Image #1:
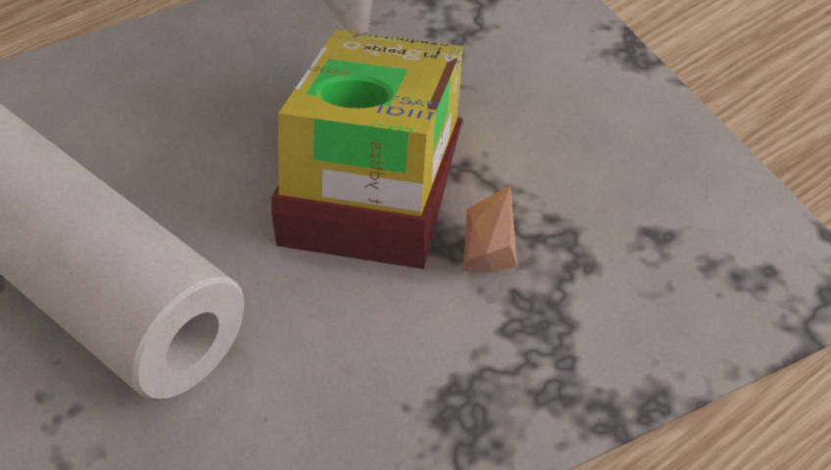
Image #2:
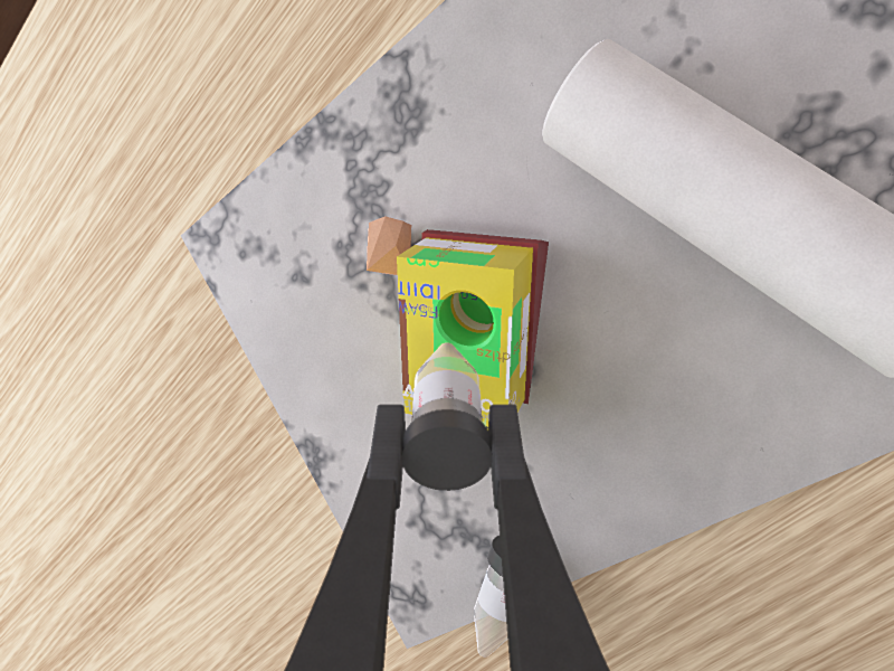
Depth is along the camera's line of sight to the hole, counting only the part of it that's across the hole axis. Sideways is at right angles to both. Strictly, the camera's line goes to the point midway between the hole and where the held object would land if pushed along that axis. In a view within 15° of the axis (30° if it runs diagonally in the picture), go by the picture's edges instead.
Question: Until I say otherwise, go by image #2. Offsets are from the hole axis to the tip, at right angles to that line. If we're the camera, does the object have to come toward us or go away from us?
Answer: toward us

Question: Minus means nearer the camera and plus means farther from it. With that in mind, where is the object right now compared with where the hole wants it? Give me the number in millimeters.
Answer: +2.9 mm

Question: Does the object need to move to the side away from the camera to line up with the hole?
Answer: No

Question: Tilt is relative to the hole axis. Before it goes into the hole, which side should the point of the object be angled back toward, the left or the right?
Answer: It should be angled back toward the right.
